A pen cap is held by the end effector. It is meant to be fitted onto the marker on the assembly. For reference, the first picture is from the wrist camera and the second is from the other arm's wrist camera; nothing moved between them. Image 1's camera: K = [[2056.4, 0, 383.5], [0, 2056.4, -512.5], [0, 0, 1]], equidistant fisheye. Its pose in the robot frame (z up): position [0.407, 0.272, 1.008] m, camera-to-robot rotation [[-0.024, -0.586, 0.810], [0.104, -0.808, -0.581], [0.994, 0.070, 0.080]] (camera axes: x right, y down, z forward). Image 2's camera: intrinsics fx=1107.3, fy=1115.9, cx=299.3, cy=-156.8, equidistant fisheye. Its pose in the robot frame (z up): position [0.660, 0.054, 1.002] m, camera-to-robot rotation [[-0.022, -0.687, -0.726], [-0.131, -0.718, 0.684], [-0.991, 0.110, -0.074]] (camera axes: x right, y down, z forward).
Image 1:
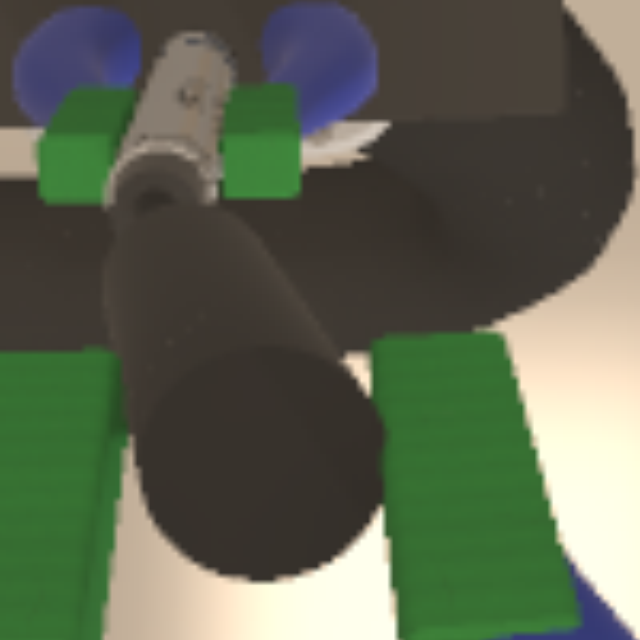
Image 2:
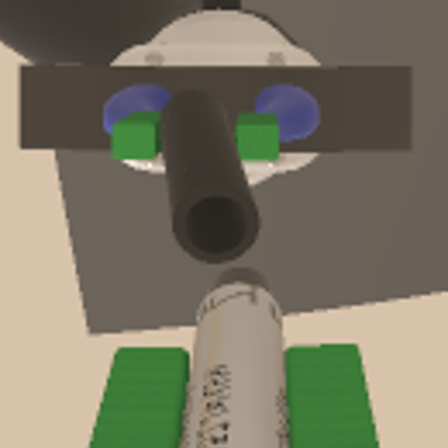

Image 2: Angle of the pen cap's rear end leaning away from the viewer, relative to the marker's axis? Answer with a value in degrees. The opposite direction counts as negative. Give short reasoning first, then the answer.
Leading end at (216, 225)
50 mm back along its center line: (194, 129)
If it were straight, that would be at (225, 142)
The difference has a component of 11.2 px toward the viewer
At about 4.77 px/mm, that's 11.2 / 4.77 = 2.3 mm
Its rear end leans asin(2.3 / 50) = 3° that way, so its leading end points away from the viewer
Answer: -3

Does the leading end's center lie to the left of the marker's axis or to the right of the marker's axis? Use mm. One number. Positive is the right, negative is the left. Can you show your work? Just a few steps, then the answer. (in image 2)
Leading end at (216, 225), marker at (241, 282)
Gap along the axis ≈ 23.6 mm
Pushed straight on, it lands at (210, 281)
Its miss has a component of 31.3 px to the left
Scale that way ≈ 7.26 px/mm
Offset = 31.3 / 7.26 = 4.3 mm
Answer: -4.3
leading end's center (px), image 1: (187, 285)
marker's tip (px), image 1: (152, 225)
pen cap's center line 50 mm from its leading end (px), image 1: (255, 443)
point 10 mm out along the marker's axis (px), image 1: (145, 250)
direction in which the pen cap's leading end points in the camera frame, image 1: [-0.17, 0.20, 0.97]
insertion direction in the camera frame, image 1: [-0.05, 0.13, 0.99]
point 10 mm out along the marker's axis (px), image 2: (242, 256)
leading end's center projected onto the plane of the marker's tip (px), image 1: (198, 221)

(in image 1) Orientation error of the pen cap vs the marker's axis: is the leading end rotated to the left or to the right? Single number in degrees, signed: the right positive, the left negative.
-7

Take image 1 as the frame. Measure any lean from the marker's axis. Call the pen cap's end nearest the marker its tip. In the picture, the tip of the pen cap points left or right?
left

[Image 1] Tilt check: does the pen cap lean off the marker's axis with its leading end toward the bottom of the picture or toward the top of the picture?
down

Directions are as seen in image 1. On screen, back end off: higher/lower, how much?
Higher, 4°
